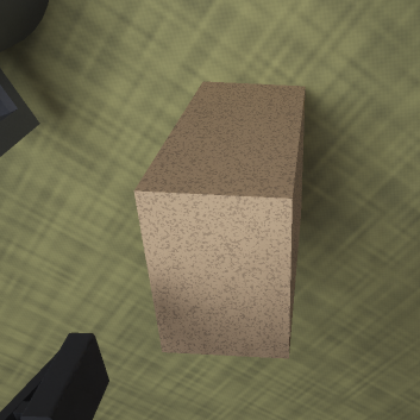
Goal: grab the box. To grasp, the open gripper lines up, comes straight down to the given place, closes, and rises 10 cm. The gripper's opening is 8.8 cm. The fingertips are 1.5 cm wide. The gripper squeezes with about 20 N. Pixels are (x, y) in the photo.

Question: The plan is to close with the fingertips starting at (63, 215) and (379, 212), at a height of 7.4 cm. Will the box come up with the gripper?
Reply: Yes.
